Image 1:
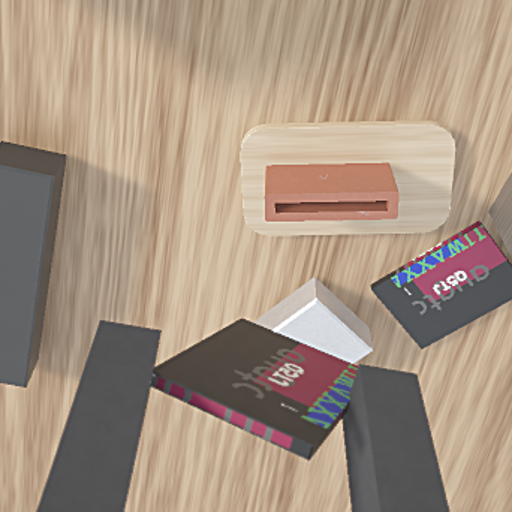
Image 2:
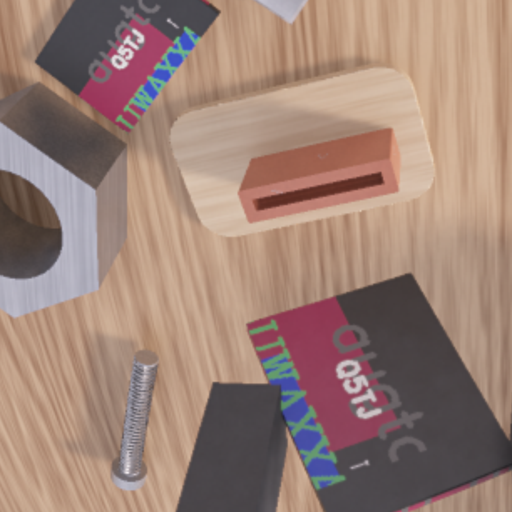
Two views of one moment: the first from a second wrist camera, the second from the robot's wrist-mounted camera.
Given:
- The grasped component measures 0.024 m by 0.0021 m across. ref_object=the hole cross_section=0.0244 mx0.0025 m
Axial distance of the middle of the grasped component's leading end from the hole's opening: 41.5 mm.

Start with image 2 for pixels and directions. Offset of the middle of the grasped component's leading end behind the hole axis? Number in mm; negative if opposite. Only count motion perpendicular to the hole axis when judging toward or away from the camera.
-6.3

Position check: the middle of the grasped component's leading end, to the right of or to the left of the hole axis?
right

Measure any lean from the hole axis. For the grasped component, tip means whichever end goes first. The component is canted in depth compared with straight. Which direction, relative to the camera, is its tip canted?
Toward the camera

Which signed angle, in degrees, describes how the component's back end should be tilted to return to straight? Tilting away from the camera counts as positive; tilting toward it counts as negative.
-14.2°

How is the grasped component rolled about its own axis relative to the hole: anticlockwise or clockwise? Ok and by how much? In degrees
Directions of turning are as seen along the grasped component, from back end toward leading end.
clockwise, 13.5°

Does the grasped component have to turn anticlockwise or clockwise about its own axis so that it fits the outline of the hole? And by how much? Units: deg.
anticlockwise, 13.5°

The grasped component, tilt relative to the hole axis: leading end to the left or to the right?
left

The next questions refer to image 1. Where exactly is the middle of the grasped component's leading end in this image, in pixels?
[303, 349]

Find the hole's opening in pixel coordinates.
[331, 206]

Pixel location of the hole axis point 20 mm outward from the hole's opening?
[338, 259]

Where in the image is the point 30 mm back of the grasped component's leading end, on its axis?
[231, 409]

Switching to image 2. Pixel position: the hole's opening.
[317, 191]

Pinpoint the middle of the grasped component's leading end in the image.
[330, 301]

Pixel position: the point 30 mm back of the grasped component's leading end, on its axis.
[423, 486]

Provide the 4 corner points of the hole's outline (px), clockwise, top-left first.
[251, 199], [381, 171], [384, 183], [256, 211]

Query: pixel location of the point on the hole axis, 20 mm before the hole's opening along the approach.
[304, 250]

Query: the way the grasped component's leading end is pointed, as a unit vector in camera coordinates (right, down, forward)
[-0.42, -0.65, 0.63]

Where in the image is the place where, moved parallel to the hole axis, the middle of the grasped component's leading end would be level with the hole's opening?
[351, 166]

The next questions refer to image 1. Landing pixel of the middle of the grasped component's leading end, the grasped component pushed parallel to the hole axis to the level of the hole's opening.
[297, 221]

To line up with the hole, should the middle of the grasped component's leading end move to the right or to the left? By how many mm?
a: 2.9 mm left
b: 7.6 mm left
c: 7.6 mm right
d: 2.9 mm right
c

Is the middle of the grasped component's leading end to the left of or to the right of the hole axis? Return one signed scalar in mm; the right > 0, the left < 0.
-7.6

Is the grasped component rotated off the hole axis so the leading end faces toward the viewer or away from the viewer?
away
